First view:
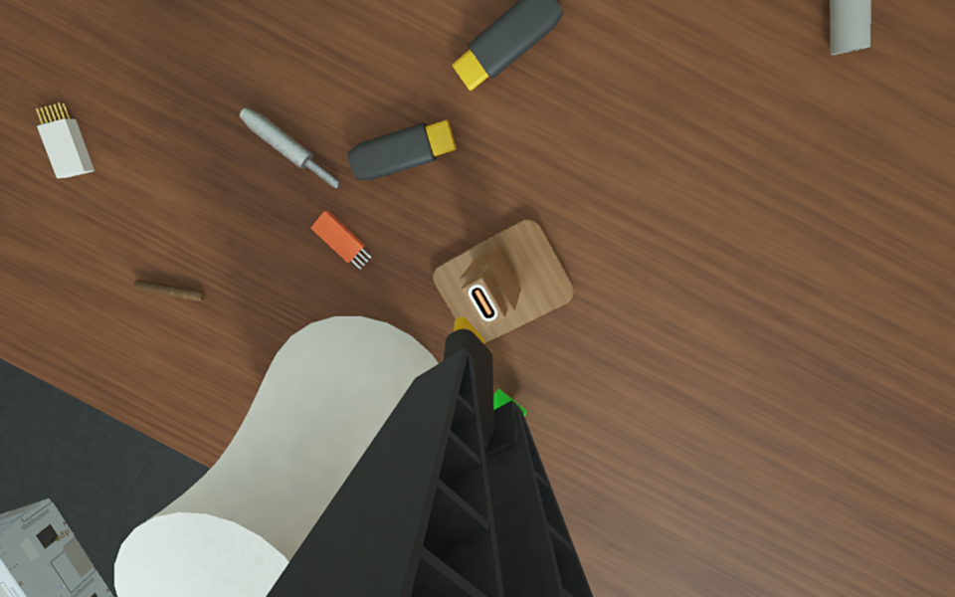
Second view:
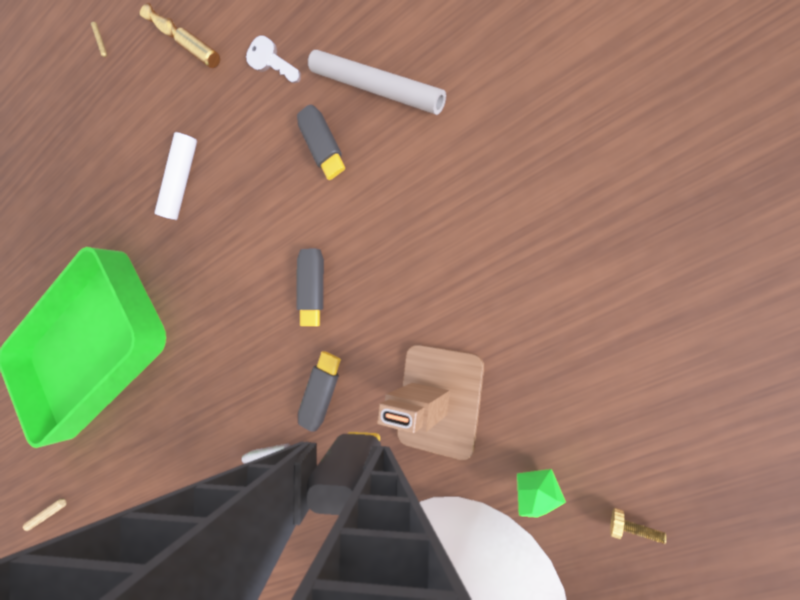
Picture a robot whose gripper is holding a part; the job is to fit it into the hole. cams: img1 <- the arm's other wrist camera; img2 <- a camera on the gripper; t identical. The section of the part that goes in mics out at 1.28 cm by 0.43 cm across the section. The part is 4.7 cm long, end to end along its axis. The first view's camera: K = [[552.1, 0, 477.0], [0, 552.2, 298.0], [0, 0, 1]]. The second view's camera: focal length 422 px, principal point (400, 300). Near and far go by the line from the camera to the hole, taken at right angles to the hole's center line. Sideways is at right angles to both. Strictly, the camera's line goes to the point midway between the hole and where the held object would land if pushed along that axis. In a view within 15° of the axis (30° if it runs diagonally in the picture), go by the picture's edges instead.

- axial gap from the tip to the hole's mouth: 32 mm
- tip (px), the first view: (469, 330)
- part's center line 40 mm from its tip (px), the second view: (336, 488)
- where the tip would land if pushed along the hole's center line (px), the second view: (396, 418)
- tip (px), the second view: (363, 437)
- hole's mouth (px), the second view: (396, 418)
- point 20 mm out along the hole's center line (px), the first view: (474, 319)
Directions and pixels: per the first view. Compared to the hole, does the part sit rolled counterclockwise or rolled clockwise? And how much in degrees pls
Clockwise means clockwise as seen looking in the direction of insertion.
counterclockwise, 5°
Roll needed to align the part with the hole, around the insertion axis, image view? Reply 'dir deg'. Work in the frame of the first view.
cw 5
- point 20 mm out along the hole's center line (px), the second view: (376, 430)
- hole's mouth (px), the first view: (483, 303)
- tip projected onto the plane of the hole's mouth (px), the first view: (483, 302)
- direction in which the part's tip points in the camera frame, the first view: [0.01, -0.52, 0.85]
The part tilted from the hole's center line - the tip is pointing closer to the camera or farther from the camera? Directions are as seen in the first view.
closer
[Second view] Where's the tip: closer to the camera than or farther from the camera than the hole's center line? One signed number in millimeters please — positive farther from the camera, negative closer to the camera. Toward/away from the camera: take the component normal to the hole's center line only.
0
